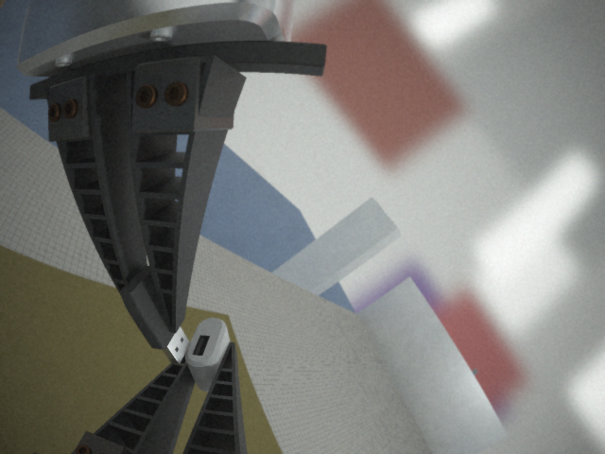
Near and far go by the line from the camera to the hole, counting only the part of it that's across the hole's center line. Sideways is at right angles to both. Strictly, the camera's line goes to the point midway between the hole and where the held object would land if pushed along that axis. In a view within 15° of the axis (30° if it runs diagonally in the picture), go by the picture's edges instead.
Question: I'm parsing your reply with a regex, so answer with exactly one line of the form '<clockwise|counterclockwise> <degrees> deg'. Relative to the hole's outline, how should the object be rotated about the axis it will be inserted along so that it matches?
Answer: counterclockwise 6 deg

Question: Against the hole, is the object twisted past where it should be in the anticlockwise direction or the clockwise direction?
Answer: clockwise

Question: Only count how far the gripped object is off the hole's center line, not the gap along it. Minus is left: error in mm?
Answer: -9.6 mm

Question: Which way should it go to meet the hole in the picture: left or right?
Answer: Right

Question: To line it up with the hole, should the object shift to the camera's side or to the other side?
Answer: the other side

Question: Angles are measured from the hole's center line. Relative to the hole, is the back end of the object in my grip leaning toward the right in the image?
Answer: No
